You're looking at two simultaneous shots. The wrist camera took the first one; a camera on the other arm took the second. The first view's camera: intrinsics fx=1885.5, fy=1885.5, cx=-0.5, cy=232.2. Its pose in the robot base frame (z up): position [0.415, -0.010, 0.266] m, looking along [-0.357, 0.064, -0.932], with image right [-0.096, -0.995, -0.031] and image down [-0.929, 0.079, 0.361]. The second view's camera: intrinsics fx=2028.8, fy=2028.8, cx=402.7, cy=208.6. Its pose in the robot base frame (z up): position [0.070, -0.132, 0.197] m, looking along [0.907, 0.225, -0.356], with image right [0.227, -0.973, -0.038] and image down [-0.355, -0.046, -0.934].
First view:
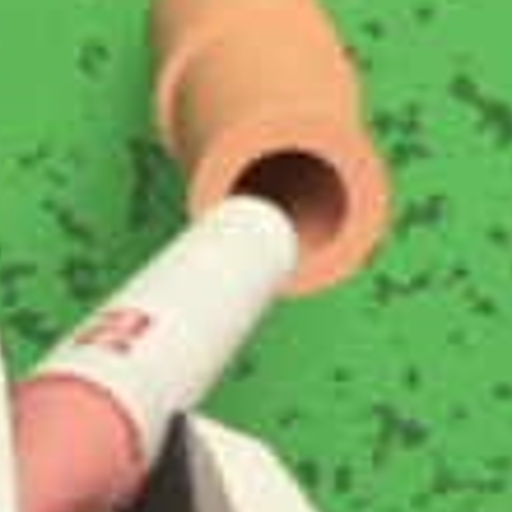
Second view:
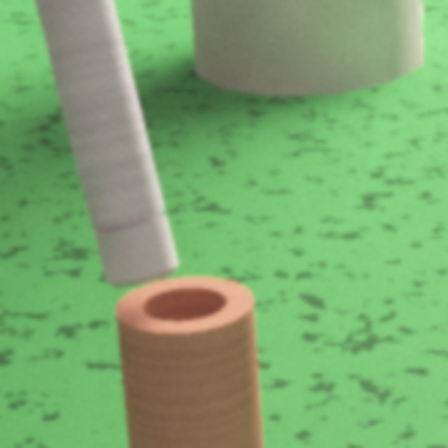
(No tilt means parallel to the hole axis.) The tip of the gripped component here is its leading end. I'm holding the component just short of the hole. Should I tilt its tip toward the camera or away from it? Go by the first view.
Toward the camera.
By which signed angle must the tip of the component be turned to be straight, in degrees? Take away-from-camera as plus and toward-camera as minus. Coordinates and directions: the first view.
-14°
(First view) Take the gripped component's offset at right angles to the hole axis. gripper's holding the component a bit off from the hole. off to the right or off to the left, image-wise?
to the left
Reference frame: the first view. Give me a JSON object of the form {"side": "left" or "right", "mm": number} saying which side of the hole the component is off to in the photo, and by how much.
{"side": "left", "mm": 5.7}
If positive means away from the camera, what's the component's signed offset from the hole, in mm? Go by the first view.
+1.6 mm
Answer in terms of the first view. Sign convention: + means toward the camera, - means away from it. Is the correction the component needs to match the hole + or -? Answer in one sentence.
The correction is +.
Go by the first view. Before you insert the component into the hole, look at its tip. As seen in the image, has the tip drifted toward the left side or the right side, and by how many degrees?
The right side, 11 degrees
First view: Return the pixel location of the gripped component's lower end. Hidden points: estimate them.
(244,248)
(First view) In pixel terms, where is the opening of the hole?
(287,205)
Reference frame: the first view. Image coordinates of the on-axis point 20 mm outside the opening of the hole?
(310,275)
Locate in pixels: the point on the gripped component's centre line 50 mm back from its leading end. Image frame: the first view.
(141,363)
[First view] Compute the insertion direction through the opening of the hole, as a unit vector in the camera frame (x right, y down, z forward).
[0.03, -0.36, 0.93]
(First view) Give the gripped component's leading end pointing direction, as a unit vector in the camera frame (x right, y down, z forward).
[0.29, -0.18, 0.94]
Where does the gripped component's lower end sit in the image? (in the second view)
(144,280)
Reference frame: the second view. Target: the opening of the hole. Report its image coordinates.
(184,304)
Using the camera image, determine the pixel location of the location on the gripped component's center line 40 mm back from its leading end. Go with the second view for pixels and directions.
(79,24)
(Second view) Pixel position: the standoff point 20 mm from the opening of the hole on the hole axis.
(174,182)
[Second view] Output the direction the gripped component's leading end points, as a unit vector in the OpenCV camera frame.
[0.23, 0.97, 0.11]
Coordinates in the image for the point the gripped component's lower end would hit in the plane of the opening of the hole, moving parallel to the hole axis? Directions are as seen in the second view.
(146,309)
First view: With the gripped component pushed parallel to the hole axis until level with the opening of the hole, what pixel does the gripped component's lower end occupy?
(240,232)
